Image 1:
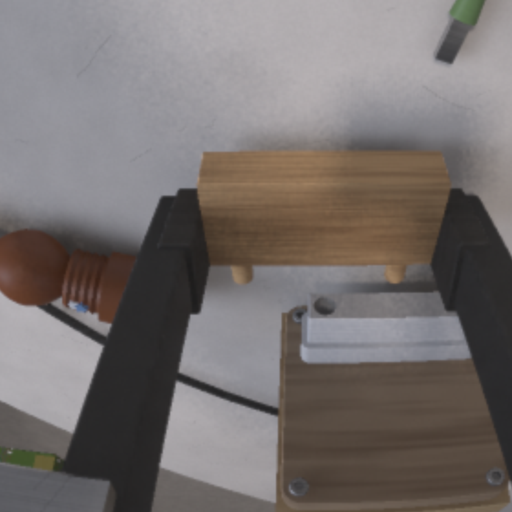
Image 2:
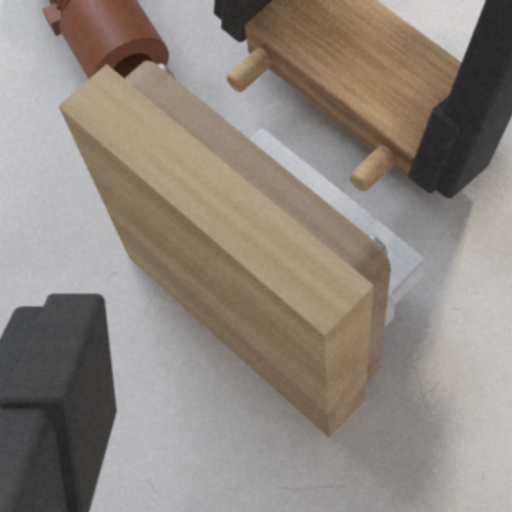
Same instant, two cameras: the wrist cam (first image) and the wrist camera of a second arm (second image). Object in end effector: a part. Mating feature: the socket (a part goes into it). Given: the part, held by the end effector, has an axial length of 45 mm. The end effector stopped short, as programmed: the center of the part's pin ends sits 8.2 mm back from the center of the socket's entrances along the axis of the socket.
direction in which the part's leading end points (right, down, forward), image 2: [-0.68, 0.68, -0.26]
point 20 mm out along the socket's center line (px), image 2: (393, 149)
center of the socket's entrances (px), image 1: (398, 305)
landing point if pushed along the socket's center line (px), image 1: (318, 293)
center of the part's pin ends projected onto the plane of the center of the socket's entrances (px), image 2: (272, 152)
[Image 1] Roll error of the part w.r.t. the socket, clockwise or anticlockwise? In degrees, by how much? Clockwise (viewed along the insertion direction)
anticlockwise, 1°
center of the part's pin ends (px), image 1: (319, 277)
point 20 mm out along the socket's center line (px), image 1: (408, 265)
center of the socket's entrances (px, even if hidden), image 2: (341, 200)
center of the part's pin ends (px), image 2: (293, 133)
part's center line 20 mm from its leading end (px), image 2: (343, 86)
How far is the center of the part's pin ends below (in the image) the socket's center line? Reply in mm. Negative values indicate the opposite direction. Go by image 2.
-22
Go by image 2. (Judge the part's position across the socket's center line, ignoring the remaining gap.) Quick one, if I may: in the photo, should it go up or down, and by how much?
Down, 22 mm
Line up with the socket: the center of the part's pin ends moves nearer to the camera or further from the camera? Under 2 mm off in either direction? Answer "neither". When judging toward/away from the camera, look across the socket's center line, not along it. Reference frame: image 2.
nearer
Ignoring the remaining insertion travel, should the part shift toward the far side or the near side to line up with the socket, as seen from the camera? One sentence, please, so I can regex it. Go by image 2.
It should shift toward the near side.
